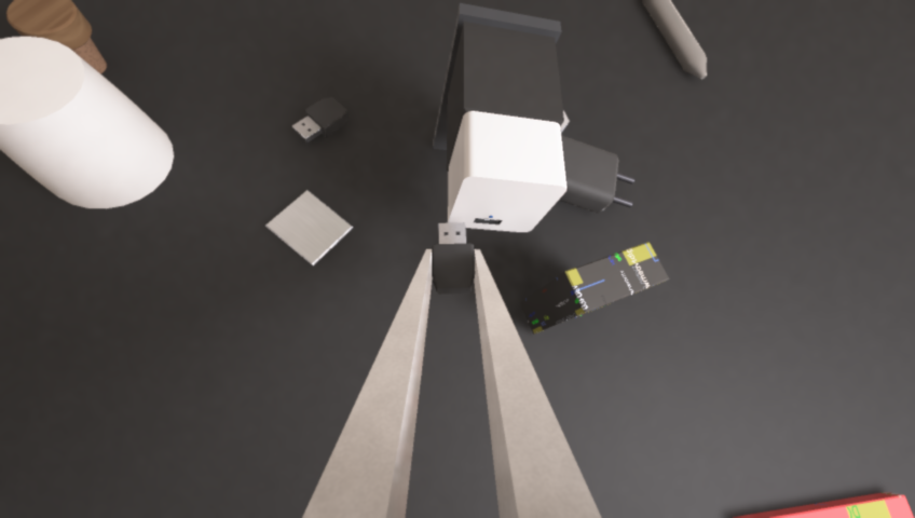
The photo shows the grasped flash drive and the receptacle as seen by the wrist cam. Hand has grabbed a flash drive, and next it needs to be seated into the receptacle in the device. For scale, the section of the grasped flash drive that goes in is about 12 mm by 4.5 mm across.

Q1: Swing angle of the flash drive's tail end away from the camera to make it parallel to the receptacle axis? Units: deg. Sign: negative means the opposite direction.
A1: 5

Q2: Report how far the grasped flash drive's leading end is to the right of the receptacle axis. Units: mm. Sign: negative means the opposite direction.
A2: -16

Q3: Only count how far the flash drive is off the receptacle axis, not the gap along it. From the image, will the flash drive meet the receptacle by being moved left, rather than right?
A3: No

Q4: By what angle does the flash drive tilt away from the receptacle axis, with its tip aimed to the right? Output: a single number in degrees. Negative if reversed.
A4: -2

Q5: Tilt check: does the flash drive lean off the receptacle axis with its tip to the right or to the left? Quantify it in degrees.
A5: 2° left

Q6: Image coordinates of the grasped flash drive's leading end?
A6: [452, 225]

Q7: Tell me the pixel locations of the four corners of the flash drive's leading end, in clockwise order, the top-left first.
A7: [438, 222], [465, 222], [464, 227], [439, 227]

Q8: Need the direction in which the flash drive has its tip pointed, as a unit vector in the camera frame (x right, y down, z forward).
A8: [-0.03, -0.91, 0.42]

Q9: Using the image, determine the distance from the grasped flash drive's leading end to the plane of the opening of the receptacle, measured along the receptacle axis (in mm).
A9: 2

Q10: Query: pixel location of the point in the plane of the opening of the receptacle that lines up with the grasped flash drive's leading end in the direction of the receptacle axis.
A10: [452, 221]

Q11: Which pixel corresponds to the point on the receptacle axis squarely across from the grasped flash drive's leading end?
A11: [487, 224]
